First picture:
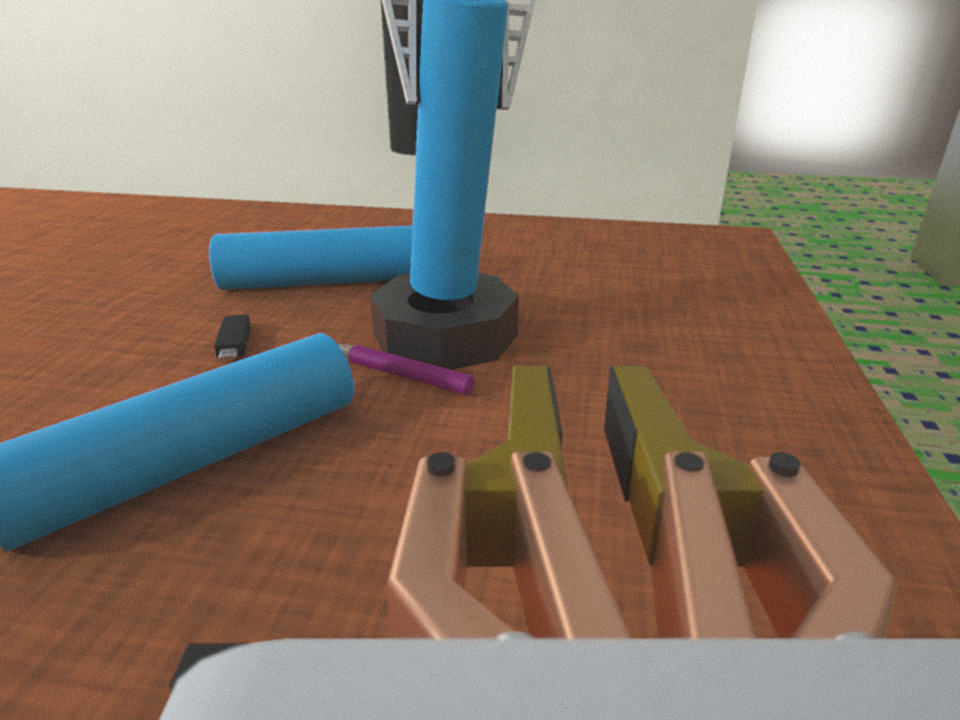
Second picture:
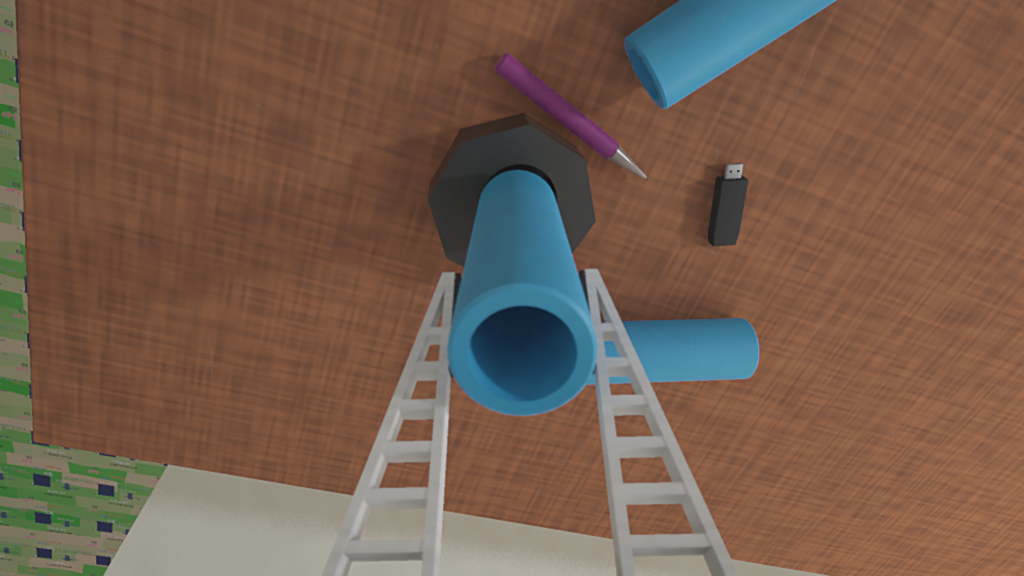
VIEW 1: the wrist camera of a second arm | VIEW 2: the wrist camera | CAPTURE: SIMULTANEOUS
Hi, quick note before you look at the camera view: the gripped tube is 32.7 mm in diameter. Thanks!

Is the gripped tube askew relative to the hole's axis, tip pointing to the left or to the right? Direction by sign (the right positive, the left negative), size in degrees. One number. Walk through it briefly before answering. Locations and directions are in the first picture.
Tip at [443, 282]
50 mm back along its center line: [451, 184]
If it were straight, that would be at [440, 180]
The difference has a component of 11.1 px to the right
At about 2.22 px/mm, that's 11.1 / 2.22 = 5.0 mm
Its back end leans asin(5.0 / 50) = 6° that way, so its tip points to the left
Answer: -6
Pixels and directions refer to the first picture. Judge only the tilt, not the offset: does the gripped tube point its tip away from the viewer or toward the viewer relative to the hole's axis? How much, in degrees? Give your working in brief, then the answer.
If it were straight, the gripped tube would be seen about 67° from end-on
It's seen about 61° from end-on
Its back end leans 67 - 61 = 6° toward the viewer, so its tip points away from the viewer
Answer: away, 6°
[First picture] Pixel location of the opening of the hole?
[440, 299]
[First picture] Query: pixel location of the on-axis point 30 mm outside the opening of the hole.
[438, 241]
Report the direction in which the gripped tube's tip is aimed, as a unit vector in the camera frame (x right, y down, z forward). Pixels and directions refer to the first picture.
[-0.11, 0.82, 0.57]
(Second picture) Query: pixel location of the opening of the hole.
[519, 201]
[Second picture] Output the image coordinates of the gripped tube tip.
[517, 209]
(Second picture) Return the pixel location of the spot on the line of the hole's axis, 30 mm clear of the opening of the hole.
[526, 228]
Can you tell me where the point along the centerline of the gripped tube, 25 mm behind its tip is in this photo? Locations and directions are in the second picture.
[518, 225]
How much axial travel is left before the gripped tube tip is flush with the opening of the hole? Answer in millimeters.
8.7 mm
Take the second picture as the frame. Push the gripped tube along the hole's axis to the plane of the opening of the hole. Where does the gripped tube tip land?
[515, 201]
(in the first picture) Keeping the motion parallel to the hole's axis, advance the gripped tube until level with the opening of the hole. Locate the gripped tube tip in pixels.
[444, 299]
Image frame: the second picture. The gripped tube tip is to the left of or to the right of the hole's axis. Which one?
left
